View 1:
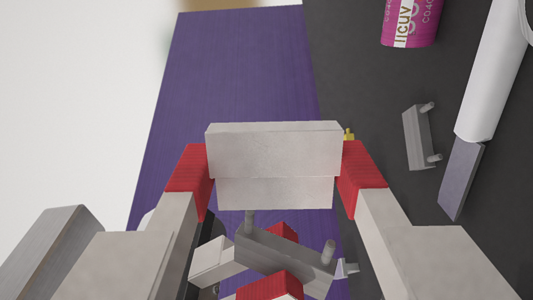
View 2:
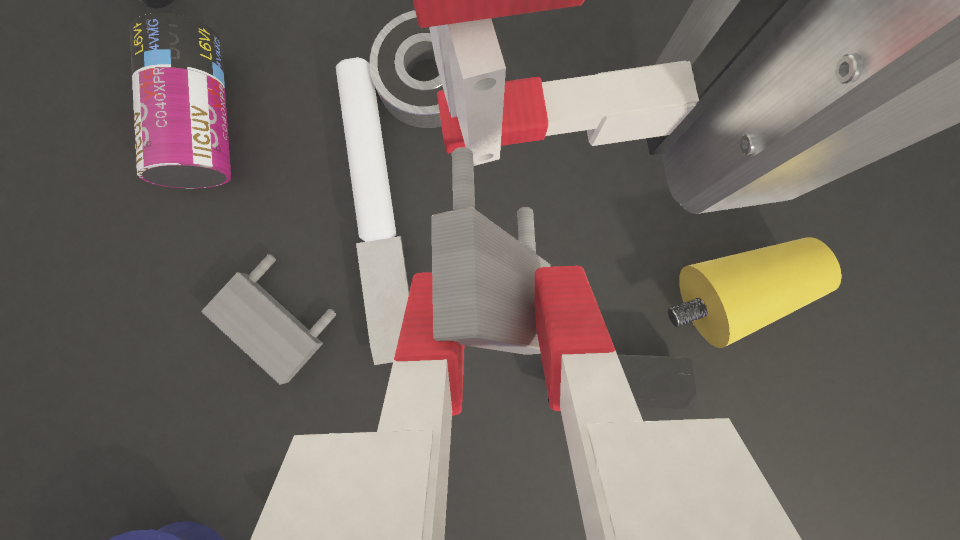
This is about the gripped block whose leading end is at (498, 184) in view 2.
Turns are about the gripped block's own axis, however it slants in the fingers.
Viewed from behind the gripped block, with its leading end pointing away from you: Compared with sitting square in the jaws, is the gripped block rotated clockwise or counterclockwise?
Counterclockwise
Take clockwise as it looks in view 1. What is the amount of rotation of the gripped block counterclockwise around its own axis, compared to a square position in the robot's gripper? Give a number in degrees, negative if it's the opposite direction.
-23
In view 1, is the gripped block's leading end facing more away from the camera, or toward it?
Toward
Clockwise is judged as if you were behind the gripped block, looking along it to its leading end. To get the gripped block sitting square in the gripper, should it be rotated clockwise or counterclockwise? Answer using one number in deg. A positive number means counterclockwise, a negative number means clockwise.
-23
